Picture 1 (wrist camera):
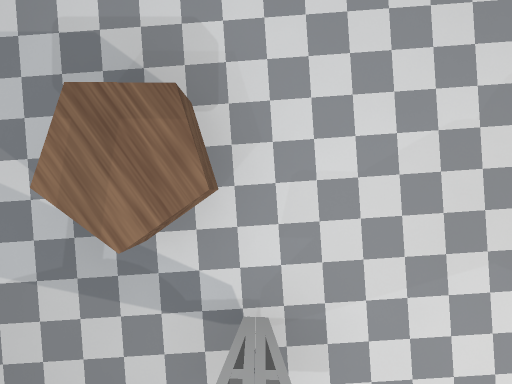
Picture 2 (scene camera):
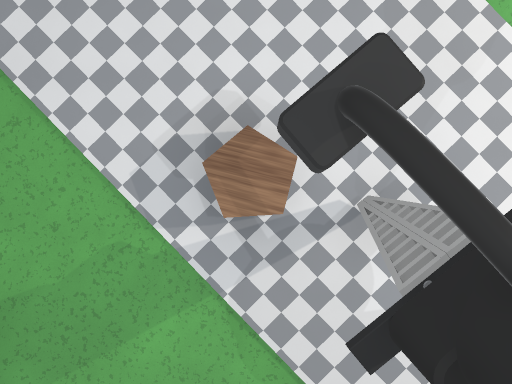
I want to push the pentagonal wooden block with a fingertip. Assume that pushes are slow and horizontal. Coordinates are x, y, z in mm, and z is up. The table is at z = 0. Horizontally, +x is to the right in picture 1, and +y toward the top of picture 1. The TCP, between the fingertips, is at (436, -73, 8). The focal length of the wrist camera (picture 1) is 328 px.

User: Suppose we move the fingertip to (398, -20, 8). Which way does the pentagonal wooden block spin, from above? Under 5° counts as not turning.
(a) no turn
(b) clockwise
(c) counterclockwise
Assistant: a

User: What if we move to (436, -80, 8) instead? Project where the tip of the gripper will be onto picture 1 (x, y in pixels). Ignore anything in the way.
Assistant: (255, 347)

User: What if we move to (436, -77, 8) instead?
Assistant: (255, 340)
